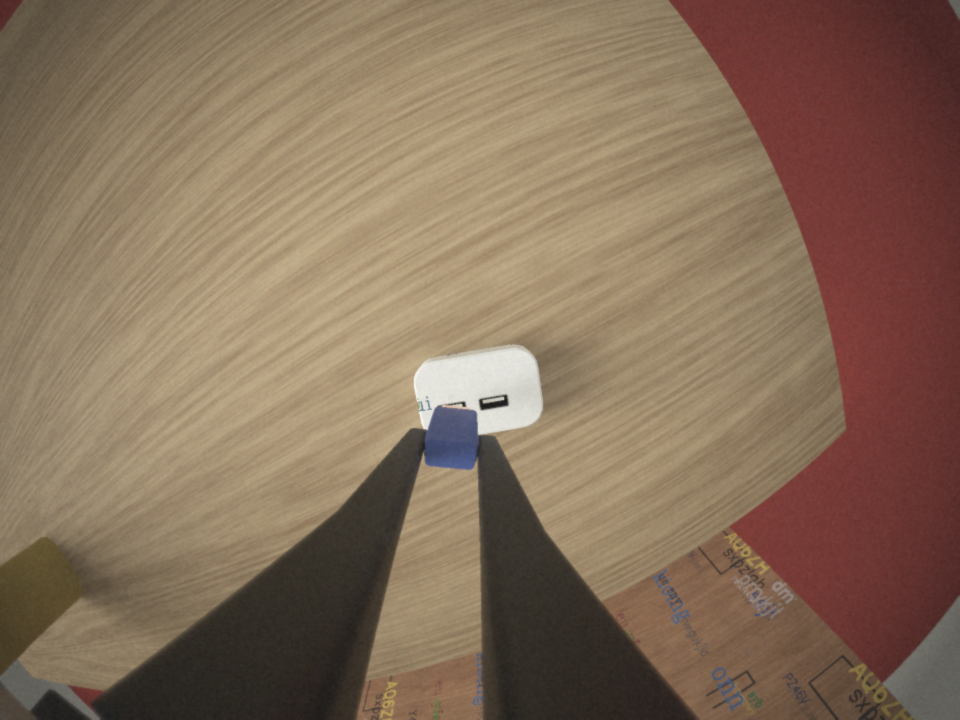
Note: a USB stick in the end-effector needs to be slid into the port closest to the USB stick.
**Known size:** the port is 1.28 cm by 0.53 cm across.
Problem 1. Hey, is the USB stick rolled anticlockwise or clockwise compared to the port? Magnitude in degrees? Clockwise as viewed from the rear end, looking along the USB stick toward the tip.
15° clockwise
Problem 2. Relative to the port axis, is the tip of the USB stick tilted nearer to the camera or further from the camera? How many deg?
0°
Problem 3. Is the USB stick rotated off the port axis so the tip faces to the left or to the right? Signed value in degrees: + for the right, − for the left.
0
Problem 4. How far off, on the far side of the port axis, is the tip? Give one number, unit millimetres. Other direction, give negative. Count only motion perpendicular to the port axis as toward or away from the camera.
-2.4
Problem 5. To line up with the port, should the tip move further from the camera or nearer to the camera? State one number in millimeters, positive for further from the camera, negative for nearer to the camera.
+2.4
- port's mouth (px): (452,409)
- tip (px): (456,411)
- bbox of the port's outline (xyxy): [437, 401, 467, 417]
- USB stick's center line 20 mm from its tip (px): (454,426)
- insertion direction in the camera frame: [-0.02, -0.16, 0.99]
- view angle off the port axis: 16°
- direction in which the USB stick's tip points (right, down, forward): [-0.02, -0.16, 0.99]
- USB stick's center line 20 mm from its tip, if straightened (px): (454,426)
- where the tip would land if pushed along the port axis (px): (456,404)
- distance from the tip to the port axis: 3.0 mm
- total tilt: 0°
